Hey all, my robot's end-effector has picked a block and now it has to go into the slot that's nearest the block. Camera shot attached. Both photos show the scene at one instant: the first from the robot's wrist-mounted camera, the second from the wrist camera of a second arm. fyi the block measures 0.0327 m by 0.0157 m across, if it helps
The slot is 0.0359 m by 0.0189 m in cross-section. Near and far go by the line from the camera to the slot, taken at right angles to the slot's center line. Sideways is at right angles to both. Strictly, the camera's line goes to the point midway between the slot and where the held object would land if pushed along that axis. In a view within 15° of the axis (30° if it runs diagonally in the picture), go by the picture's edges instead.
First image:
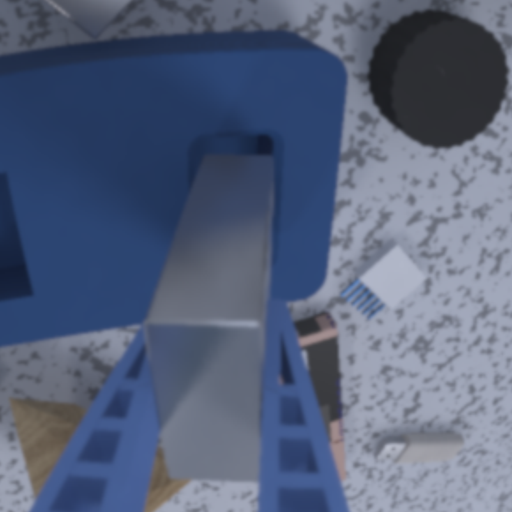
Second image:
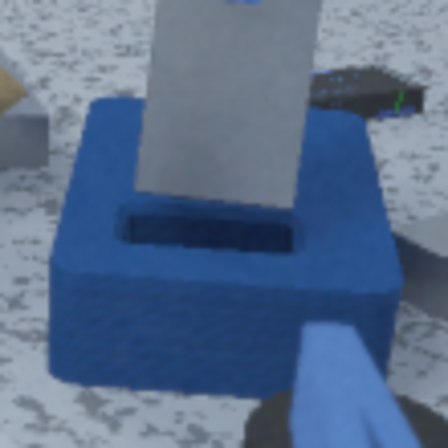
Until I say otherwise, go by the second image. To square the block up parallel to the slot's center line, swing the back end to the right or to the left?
Left
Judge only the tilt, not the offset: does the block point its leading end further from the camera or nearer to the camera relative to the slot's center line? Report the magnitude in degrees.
Nearer, 18 deg
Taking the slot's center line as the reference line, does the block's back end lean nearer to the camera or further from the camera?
Further
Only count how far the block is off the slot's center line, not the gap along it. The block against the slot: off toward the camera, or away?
away
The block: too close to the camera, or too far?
Too far
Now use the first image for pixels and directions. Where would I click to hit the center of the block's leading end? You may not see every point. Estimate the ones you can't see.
(238, 219)
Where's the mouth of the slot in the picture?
(236, 207)
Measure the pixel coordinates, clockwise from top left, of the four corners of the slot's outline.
(195, 142), (276, 136), (270, 264), (200, 273)
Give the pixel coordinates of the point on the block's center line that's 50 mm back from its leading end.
(217, 355)
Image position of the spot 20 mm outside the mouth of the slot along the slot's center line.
(257, 249)
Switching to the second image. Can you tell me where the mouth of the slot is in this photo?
(209, 227)
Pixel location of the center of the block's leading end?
(212, 198)
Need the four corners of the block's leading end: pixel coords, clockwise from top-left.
(137, 187), (284, 204), (290, 210), (136, 192)
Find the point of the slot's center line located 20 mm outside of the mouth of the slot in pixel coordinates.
(217, 136)
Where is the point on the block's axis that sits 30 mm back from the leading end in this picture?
(231, 52)
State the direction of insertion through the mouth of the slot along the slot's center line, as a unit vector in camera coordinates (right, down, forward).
[-0.03, 0.86, 0.51]
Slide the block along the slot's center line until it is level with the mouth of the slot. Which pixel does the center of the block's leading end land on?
(209, 225)
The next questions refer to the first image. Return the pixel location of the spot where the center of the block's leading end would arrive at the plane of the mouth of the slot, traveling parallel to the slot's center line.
(232, 208)
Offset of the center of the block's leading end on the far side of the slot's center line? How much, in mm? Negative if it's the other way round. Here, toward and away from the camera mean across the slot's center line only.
0
